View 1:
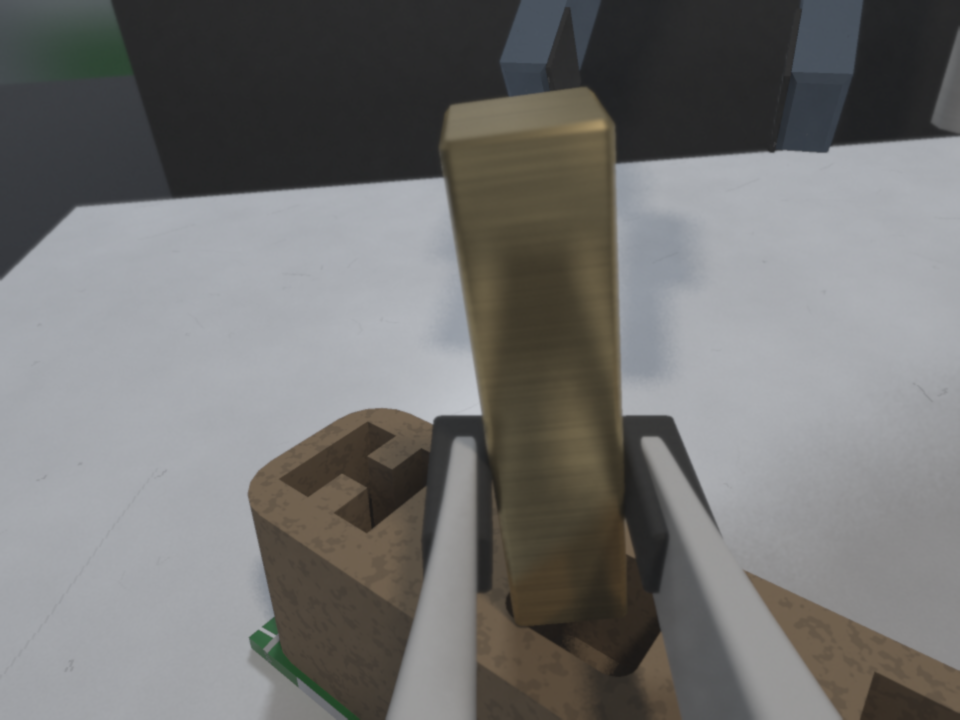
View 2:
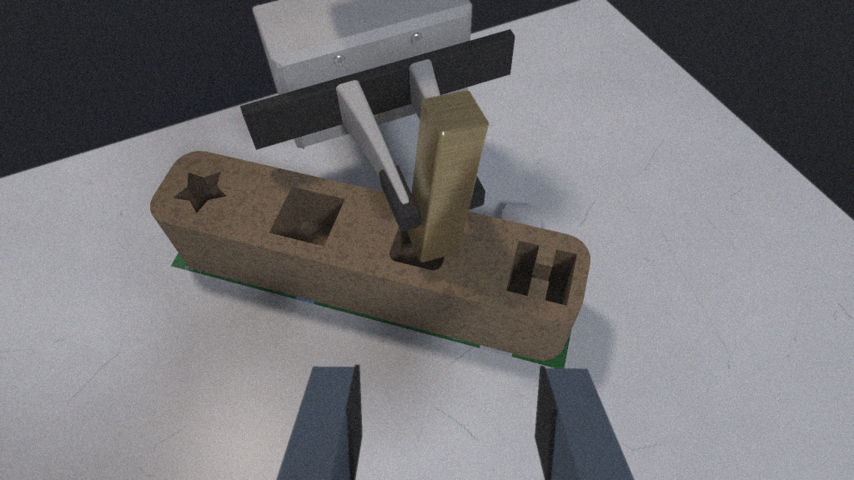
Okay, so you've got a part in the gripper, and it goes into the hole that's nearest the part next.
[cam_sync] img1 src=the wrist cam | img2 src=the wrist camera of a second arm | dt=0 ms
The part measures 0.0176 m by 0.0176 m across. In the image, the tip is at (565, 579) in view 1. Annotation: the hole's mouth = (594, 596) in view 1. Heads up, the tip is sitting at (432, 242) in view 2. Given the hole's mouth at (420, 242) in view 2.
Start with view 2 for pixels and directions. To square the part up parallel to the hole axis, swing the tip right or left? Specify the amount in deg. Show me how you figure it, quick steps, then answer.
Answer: Tip at (432, 242)
50 mm back along its center line: (446, 162)
If it were straight, that would be at (431, 169)
The difference has a component of 15.9 px right
At about 2.79 px/mm, that's 15.9 / 2.79 = 5.7 mm
Its back end leans asin(5.7 / 50) = 7° that way, so its tip points left
Answer: 7° right
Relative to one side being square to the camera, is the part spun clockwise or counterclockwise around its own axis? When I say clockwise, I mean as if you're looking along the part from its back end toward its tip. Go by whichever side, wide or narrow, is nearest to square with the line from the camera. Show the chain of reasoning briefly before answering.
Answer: Across its tip, its midline runs from (414, 246) to (450, 237)
Square to the camera, that would run from (413, 239) to (451, 245)
So it's rolled about 29° counterclockwise
Answer: Counterclockwise
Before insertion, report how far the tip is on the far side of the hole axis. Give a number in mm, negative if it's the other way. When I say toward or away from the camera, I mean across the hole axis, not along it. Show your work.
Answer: View 2: tip at (432, 242), hole at (420, 242)
View 1: tip at (565, 579), hole at (594, 596)
Let g be the gap along the axis, d the offset away from view 2's camera, and s the offset to the right in view 2
s ≈ 5.0 mm
In view 2 it looks 0.0 mm out along the axis: 0.52 g + 0.85 d - 0.02 s = 0.0
In view 1 it looks 1.8 mm out along the axis: 0.66 g - 0.75 d + 0.07 s = 1.8
Solving: g = 1.4 mm, d = -0.7 mm
Answer: -0.7
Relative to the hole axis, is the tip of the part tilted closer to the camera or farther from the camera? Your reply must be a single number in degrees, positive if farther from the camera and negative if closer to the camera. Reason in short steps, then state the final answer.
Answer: Tip at (432, 242)
50 mm back along its center line: (446, 162)
If it were straight, that would be at (431, 169)
The difference has a component of 7.2 px farther from the camera
At about 2.2 px/mm, that's 7.2 / 2.2 = 3.3 mm
Its back end leans asin(3.3 / 50) = 4° that way, so its tip points closer to the camera
Answer: -4
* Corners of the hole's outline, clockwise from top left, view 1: (569, 525), (690, 586), (625, 687), (495, 607)
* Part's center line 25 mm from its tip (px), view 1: (554, 464)
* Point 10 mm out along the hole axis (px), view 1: (599, 552)
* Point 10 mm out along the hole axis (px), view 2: (420, 230)
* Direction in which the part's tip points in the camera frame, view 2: [-0.09, 0.58, 0.81]
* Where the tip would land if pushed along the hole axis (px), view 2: (432, 243)
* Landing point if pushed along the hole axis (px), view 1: (565, 585)
